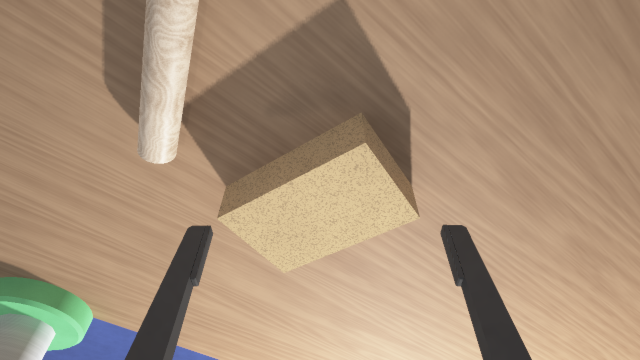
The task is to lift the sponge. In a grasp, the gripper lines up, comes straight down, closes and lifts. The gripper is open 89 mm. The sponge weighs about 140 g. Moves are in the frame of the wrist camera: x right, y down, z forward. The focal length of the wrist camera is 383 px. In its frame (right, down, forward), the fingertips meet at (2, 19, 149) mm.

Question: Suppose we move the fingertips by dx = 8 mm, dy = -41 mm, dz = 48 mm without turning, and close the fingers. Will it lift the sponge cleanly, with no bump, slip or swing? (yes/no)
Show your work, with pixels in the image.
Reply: Open fingertips: (253, 137) and (426, 136)
Their height above the table: 15 mm
Way in: clear.
The fingers overlap it by 12 mm from their tips.
They only catch its edge, so the first finger pushes it aside.
Answer: no
